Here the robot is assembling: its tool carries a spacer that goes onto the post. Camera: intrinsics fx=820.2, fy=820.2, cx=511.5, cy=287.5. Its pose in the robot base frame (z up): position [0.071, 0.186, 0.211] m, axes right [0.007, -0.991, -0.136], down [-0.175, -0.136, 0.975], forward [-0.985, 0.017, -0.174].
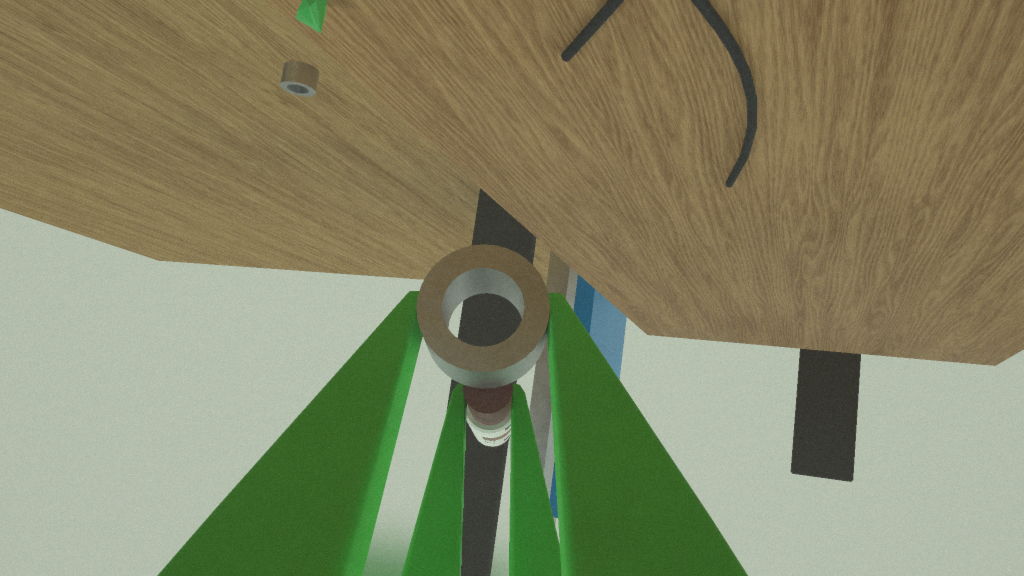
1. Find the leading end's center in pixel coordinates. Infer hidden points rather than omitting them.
(485, 328)
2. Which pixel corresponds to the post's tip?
(487, 388)
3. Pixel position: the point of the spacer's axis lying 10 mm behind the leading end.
(484, 313)
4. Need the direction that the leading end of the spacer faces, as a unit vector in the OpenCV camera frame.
[0.00, 0.31, 0.95]
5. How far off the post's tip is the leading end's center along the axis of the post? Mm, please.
Unclear when looking along the axis: roughly 0 to 13 mm. A side view would settle it.
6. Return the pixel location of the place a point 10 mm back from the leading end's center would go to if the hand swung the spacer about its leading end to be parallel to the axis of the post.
(485, 318)
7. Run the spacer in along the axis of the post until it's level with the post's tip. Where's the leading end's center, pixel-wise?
(486, 330)
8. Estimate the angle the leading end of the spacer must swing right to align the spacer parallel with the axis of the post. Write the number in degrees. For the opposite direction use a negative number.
-1
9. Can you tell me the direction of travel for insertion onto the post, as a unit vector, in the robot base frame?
[-1.00, 0.00, 0.05]
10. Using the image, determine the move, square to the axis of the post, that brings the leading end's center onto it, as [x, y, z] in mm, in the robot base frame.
[0.6, -1.9, 10.7]
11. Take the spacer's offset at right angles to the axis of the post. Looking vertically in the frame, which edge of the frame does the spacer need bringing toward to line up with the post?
The bottom edge
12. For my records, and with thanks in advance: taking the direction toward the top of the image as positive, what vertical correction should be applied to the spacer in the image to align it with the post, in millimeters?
-10.8 mm
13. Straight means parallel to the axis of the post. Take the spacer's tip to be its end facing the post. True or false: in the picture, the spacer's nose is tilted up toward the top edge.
False
